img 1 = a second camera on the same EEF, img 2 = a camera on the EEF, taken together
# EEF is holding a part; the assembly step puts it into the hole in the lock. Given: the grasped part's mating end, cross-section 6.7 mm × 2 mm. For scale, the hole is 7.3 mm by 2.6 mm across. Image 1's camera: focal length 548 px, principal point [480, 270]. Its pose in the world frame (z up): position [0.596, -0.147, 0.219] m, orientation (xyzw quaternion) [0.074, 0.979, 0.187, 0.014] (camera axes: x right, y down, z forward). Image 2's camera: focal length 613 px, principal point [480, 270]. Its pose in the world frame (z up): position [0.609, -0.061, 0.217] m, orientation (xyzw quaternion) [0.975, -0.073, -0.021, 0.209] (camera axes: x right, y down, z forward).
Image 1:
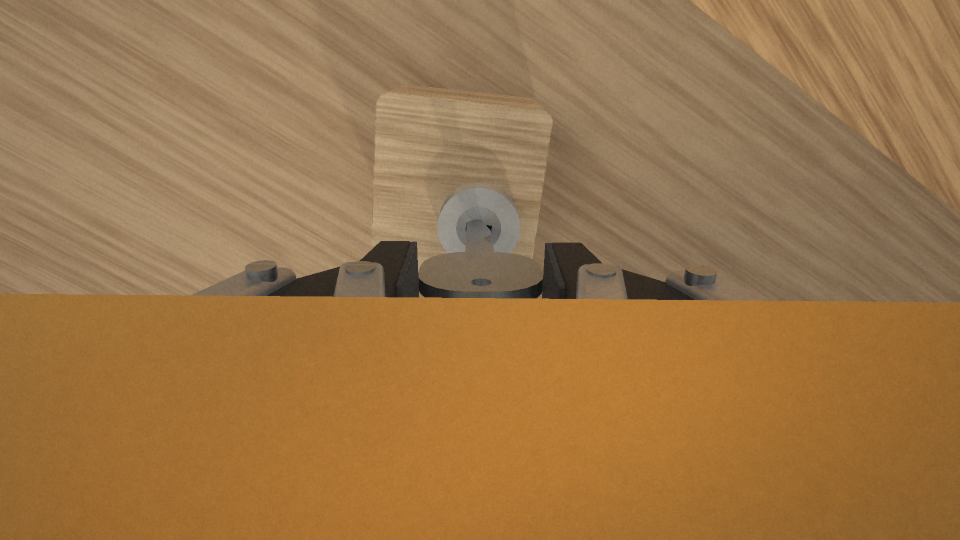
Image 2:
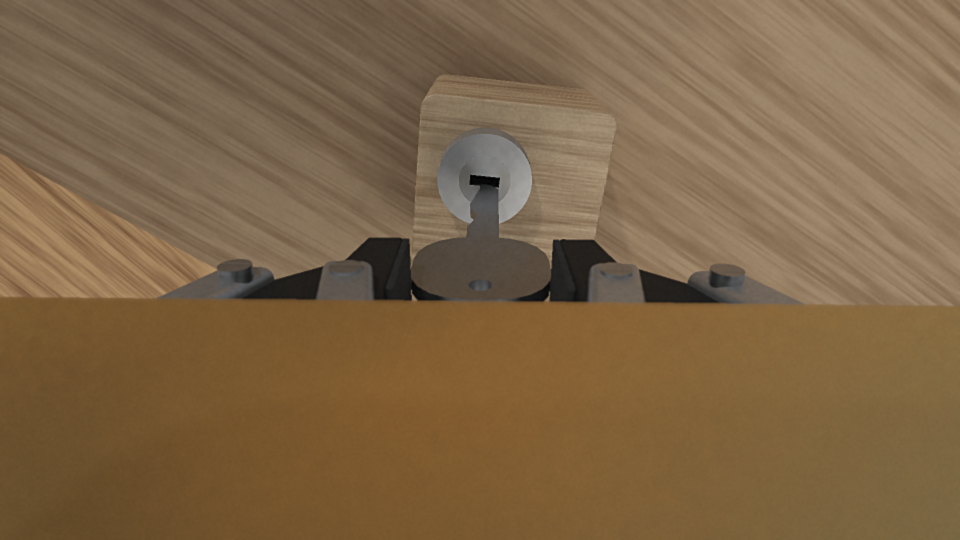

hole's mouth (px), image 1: [478, 228]
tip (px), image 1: [478, 222]
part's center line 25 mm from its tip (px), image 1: [479, 248]
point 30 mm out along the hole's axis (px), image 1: [478, 267]
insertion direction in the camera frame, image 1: [0.00, -0.37, 0.93]
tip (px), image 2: [484, 188]
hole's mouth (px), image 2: [484, 181]
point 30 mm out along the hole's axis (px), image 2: [484, 222]
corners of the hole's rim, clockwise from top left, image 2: [470, 174], [500, 177], [498, 187], [469, 184]
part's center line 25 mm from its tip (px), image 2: [482, 228]
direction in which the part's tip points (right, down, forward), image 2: [0.02, -0.45, 0.89]
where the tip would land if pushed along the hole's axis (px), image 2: [484, 188]
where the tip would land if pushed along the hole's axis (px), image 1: [478, 222]

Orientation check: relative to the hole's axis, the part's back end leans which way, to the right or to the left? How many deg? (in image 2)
left, 1°

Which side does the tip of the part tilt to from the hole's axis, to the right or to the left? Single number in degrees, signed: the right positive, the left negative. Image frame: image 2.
1

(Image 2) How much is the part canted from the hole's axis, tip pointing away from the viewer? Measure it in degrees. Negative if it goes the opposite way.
-3

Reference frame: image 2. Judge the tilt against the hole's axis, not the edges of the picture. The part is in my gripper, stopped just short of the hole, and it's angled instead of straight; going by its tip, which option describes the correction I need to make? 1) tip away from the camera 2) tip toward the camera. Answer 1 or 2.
1

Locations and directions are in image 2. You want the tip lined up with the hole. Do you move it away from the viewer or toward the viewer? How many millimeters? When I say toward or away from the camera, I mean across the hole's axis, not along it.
toward, 1.8 mm

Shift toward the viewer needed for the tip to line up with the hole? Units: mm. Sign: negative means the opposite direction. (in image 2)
1.8
